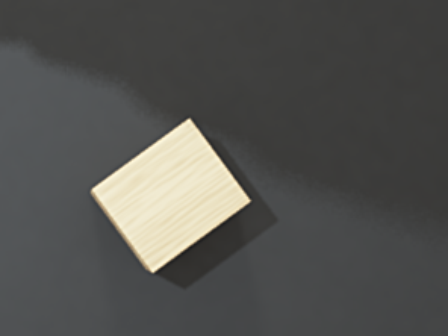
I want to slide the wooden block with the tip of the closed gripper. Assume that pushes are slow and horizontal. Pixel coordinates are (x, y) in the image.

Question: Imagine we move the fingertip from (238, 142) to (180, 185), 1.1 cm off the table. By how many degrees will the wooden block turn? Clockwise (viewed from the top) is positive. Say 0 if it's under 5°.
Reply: 0
